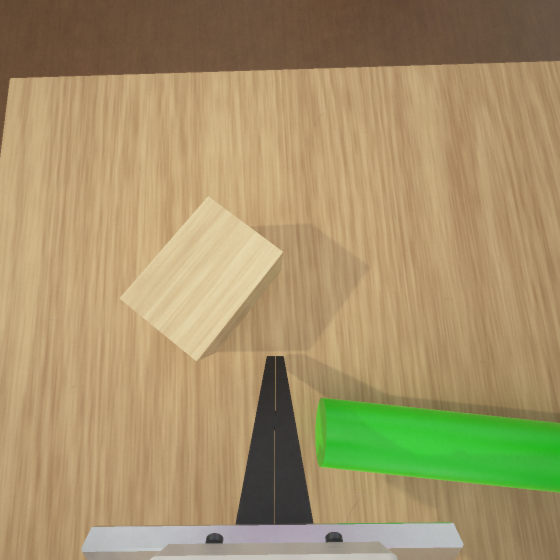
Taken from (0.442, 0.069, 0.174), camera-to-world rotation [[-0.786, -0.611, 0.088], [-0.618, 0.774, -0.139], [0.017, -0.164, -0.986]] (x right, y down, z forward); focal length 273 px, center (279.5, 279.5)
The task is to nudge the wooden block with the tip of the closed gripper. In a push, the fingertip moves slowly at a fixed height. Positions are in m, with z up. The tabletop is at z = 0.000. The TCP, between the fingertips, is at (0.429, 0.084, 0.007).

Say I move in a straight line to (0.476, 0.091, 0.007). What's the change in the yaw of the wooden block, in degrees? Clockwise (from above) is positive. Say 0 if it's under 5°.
24

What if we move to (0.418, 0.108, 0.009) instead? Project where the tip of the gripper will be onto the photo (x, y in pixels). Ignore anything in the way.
(265, 407)

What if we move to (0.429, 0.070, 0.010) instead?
(291, 340)
